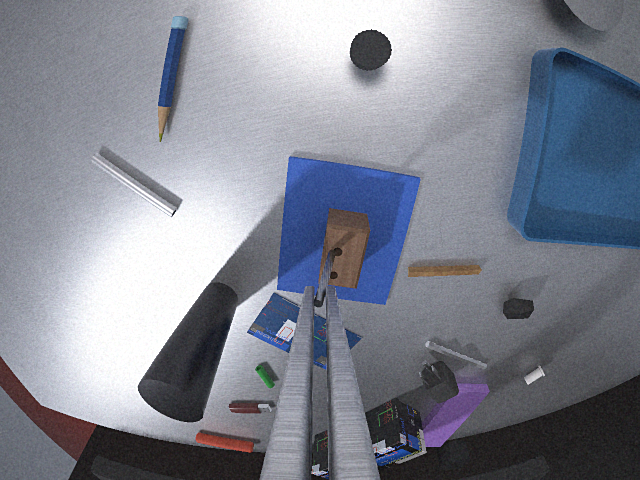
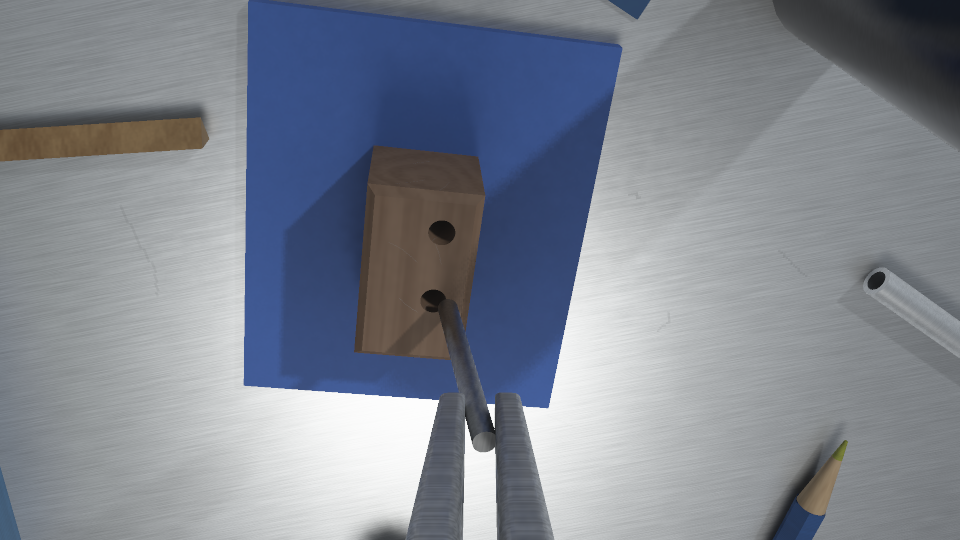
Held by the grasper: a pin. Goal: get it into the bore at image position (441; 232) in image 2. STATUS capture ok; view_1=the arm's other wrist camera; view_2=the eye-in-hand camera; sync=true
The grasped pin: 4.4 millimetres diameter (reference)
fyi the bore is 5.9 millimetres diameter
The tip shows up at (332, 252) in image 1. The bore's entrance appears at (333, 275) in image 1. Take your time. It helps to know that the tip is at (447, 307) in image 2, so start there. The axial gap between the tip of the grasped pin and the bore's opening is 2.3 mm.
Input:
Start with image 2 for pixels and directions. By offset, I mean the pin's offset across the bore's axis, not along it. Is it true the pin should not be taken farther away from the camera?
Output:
Yes
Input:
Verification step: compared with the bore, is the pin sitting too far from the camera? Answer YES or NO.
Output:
YES
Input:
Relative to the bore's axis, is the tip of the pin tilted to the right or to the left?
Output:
Left
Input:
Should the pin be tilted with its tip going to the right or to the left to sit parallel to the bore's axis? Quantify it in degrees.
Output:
Right, 6.1°
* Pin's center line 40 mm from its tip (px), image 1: (321, 292)
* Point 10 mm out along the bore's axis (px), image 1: (332, 284)
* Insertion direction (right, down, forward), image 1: [0.06, -0.45, 0.89]
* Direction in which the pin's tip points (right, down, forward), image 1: [0.17, -0.45, 0.88]
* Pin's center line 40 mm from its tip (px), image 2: (476, 412)
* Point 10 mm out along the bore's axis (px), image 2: (442, 252)
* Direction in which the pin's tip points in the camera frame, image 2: [-0.17, -0.44, 0.88]
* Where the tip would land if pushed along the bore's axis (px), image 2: (447, 302)
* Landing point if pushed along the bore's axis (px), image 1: (332, 251)
